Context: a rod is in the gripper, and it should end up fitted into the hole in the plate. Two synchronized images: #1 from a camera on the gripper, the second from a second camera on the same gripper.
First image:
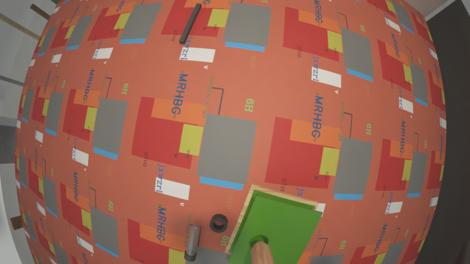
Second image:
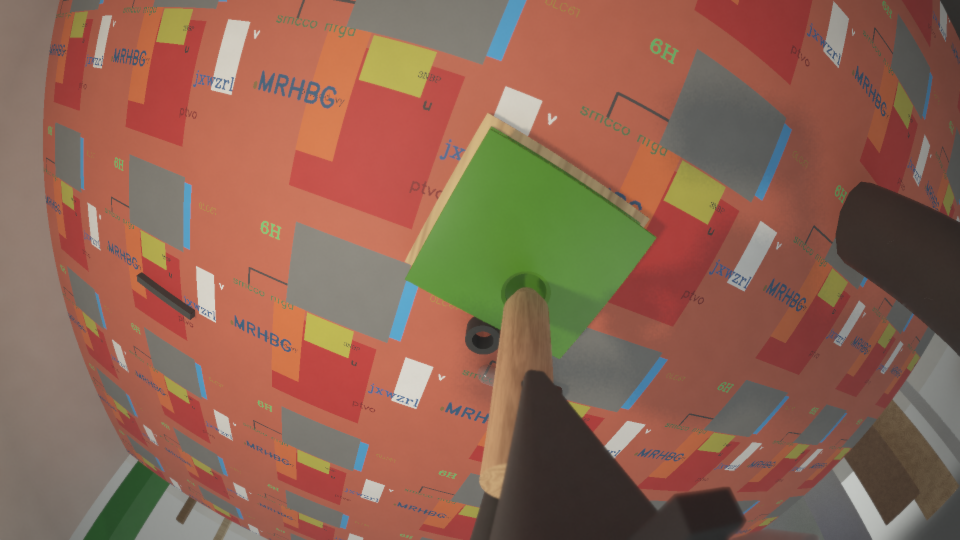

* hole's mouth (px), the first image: (259, 243)
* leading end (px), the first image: (259, 245)
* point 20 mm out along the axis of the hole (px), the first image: (261, 253)
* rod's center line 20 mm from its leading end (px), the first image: (261, 254)
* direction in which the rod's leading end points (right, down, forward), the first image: [0.05, 0.14, 0.99]
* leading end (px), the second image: (526, 298)
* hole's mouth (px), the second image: (525, 294)
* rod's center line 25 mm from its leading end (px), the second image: (525, 327)
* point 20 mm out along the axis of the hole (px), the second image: (528, 315)
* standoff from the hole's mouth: 4.2 mm
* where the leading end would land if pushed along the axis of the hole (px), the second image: (525, 294)
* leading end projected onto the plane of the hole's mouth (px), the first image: (259, 243)
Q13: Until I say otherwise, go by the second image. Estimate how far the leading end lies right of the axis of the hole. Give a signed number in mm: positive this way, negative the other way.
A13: -0.1
